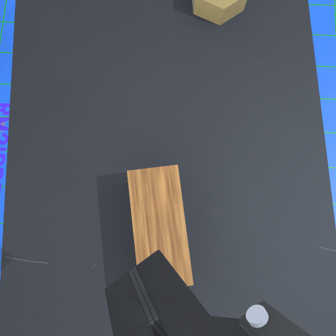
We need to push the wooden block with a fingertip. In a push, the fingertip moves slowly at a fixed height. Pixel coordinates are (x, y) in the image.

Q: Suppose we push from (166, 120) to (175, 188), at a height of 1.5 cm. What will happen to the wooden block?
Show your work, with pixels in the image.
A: In the image, it goes mostly down.
The center of mass is at (159, 226).
The push's line passes right of the center of mass.
Pushing down, right of the center of mass, turns it clockwise.
Answer: It slides, and turns clockwise by about 15° (seen from above).
